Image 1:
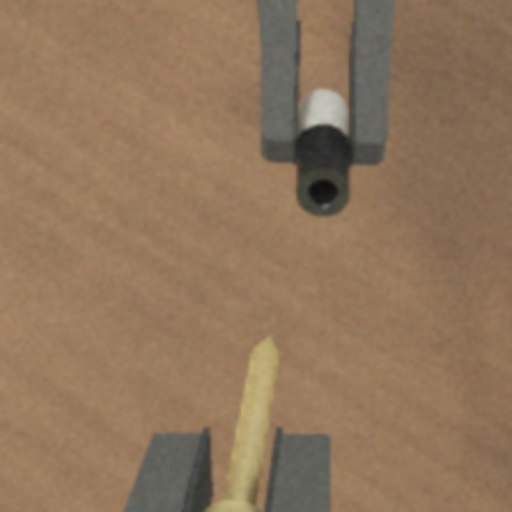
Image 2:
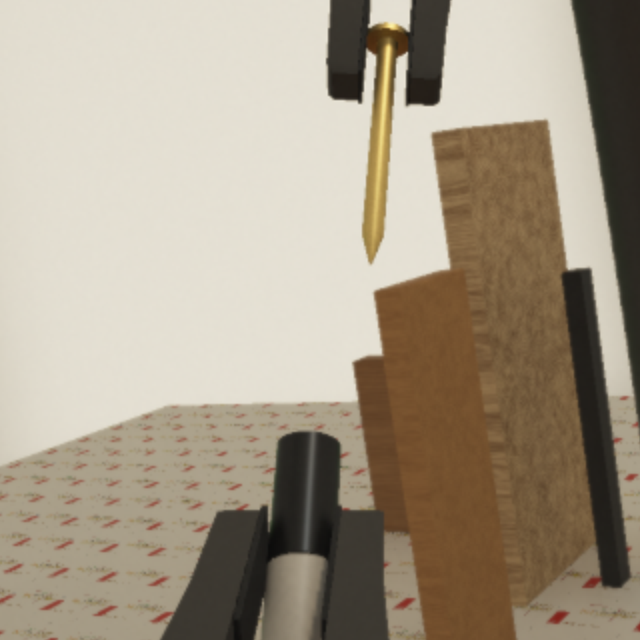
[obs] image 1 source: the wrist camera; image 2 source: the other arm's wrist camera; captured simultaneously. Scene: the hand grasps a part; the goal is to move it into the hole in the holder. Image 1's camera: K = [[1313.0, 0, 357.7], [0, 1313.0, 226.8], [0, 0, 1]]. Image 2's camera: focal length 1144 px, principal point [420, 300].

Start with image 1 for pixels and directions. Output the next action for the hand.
Tilt the part's rear end 2.7 degrees right and 7.3 degrees to the far side, pivoting on its leading end. Shift the part 6 mm right and 3 mm to the near side. Then slide it straight in.
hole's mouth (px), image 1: [323, 193]
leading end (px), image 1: [268, 338]
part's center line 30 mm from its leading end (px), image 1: [239, 500]
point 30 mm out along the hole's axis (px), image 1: [323, 332]
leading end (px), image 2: [370, 264]
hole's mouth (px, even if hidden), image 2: [309, 446]
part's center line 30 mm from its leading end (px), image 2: [385, 69]
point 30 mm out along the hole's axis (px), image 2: [323, 225]
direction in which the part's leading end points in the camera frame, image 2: [-0.05, 0.88, -0.48]
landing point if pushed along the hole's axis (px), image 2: [364, 461]
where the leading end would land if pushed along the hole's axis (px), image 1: [276, 215]
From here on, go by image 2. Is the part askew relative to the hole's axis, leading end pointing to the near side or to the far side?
far side
